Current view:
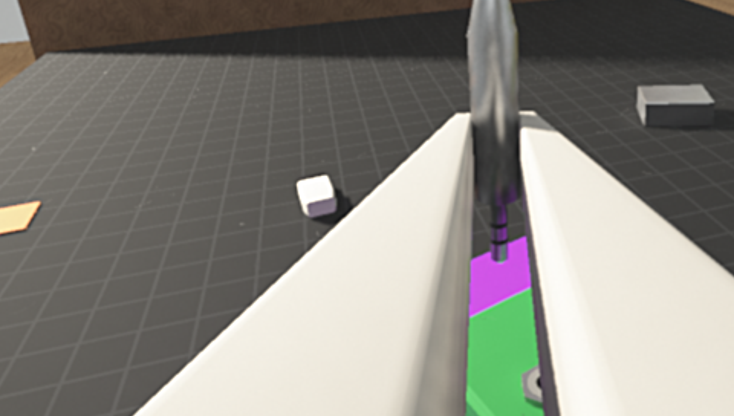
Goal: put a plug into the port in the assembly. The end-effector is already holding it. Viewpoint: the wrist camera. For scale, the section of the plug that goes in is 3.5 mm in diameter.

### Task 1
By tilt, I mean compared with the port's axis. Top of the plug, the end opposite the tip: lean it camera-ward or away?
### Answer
Camera-ward
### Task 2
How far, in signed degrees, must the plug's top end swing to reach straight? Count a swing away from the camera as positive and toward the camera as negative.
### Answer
-3°
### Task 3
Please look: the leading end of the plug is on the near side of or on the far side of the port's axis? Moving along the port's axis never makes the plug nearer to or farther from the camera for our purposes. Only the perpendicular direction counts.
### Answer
far side
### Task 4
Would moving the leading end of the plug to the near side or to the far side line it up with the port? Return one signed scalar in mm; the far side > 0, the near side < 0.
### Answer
-17.2
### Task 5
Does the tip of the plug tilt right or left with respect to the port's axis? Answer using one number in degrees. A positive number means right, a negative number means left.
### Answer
-1
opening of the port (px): [547, 382]
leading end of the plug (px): [499, 259]
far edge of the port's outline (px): [547, 373]
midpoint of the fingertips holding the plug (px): [495, 141]
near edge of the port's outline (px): [548, 391]
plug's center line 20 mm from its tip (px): [496, 165]
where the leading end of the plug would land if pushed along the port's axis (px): [502, 318]
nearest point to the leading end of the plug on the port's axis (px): [546, 317]
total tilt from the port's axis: 3°
